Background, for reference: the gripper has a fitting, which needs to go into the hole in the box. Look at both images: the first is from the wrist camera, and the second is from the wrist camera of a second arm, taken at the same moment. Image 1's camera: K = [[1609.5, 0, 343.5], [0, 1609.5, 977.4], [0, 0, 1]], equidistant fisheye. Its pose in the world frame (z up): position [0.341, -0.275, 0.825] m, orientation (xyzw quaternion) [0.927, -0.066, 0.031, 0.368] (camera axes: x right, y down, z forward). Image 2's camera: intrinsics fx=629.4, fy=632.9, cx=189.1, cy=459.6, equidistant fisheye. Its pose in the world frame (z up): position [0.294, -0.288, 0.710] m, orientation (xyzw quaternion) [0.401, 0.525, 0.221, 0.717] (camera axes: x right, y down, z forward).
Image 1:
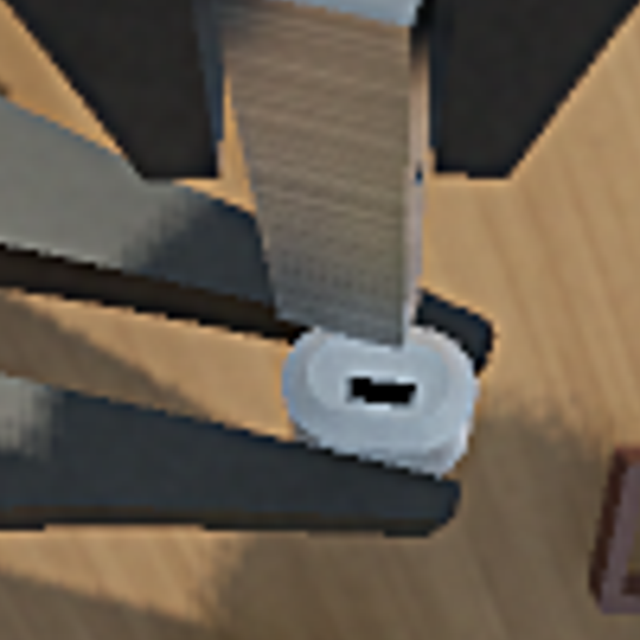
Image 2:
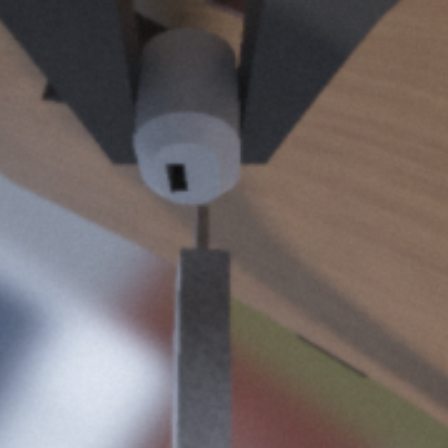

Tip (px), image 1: (351, 332)
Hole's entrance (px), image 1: (381, 392)
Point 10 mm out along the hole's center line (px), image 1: (380, 359)
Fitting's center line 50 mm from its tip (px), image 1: (328, 63)
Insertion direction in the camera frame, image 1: [0.03, -0.09, 1.00]
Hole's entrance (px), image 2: (177, 178)
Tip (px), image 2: (201, 216)
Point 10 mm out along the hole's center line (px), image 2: (175, 253)
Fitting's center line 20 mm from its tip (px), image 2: (199, 399)
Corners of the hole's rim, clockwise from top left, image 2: (167, 165), (182, 164), (186, 190), (172, 191)
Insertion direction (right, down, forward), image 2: [0.01, -0.99, 0.16]
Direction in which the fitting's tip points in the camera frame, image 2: [0.01, -0.99, 0.16]
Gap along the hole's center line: 7.1 mm
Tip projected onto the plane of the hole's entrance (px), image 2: (201, 163)
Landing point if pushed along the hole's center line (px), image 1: (353, 356)

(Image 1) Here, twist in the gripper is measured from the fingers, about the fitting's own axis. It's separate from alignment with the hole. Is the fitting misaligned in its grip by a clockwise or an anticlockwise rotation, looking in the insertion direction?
Clockwise

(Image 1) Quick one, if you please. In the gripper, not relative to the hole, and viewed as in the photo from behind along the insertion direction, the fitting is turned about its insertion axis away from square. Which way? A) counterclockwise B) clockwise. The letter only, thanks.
B

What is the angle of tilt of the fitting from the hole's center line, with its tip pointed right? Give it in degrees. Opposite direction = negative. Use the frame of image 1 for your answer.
0

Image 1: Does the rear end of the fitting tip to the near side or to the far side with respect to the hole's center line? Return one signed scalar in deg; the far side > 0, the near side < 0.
0

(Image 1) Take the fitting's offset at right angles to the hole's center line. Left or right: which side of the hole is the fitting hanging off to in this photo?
left

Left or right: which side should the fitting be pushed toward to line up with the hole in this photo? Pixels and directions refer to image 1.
right

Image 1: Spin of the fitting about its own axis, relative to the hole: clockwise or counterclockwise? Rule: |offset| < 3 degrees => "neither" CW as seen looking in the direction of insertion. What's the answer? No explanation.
Clockwise

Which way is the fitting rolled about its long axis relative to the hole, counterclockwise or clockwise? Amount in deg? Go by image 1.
Clockwise, 8 degrees

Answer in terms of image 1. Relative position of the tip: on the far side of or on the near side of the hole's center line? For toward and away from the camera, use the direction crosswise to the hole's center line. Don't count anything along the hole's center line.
Far side

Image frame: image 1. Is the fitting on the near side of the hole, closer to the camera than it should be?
No
